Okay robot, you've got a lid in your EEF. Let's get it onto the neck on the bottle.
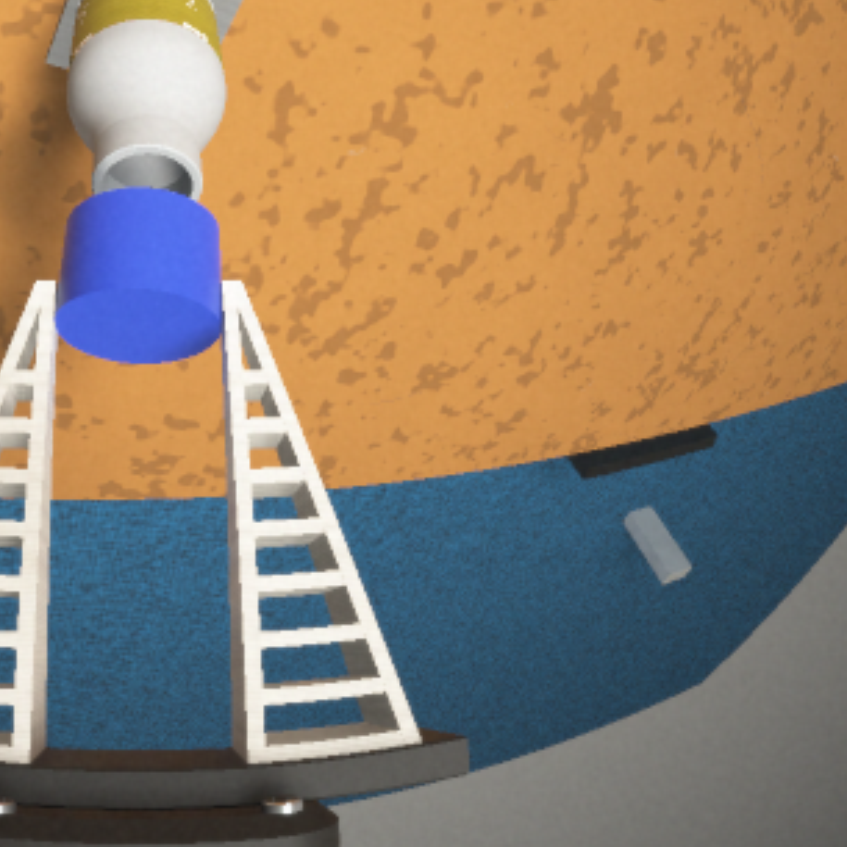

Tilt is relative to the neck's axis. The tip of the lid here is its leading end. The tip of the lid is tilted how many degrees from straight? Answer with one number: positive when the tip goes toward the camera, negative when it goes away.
+9°

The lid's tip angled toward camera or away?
toward

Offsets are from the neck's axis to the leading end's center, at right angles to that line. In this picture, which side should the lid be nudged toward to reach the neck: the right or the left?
It should be nudged toward the right.

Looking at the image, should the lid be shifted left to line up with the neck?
No

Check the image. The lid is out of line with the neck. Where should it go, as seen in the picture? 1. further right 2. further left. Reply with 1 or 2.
1

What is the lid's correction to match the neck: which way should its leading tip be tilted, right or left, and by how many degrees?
Left, 3 degrees

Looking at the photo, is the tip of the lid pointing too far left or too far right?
It's pointing too far right.
